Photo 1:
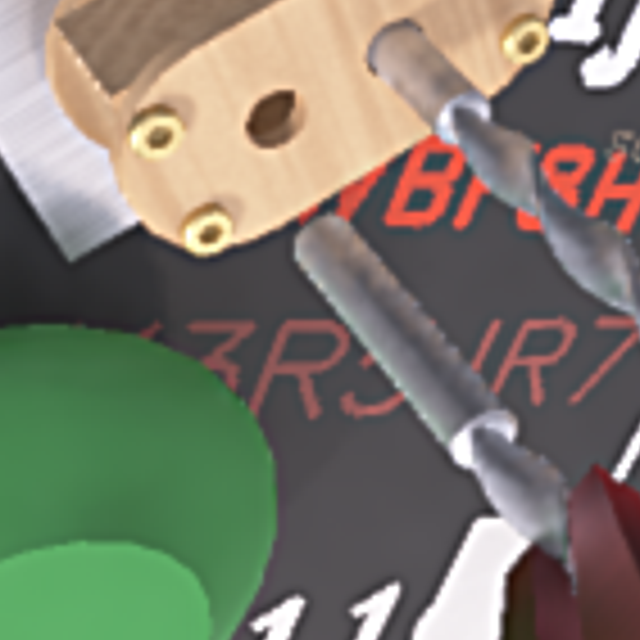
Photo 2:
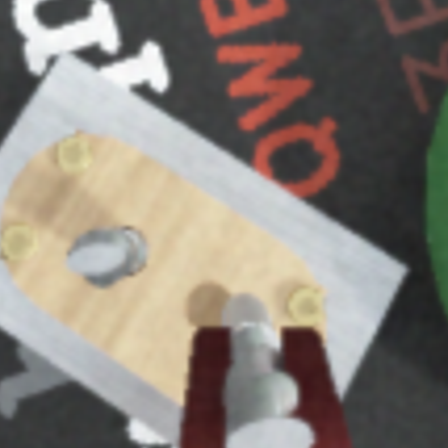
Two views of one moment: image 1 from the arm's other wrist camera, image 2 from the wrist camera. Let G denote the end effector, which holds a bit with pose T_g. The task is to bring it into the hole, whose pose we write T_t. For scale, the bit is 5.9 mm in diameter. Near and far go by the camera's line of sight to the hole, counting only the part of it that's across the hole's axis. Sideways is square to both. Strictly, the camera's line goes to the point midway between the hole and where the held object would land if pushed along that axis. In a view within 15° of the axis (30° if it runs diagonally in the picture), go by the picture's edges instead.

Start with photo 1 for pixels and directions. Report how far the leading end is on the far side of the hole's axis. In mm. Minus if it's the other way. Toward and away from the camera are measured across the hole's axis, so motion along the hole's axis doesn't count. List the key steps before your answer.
Leading end at x=320, y=238, hole at x=276, y=119
Gap along the axis ≈ 15.0 mm
Pushed straight in, it lands at x=250, y=153
Its miss has a component of 9.3 px farther from the camera
Scale that way ≈ 7.6 px/mm
Offset = 9.3 / 7.6 = 1.2 mm
So: +1.2
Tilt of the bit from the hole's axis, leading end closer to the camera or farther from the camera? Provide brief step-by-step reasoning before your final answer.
If it were straight, the bit would be seen about 46° from end-on
It's seen about 43° from end-on
Its rear end leans 46 - 43 = 3° closer to the camera, so its leading end points farther from the camera
So: farther
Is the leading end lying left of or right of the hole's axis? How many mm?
4.1 mm left
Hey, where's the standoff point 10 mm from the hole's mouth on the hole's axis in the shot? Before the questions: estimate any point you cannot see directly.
x=323, y=174
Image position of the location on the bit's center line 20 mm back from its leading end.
x=422, y=362
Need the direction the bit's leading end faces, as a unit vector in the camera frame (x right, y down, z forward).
[-0.49, -0.59, 0.64]
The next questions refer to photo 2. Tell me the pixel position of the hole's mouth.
x=209, y=307
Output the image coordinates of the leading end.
x=245, y=317
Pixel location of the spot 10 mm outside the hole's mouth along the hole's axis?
x=210, y=312
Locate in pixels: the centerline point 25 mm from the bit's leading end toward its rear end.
x=250, y=345
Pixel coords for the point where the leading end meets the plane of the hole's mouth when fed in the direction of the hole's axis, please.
x=240, y=309
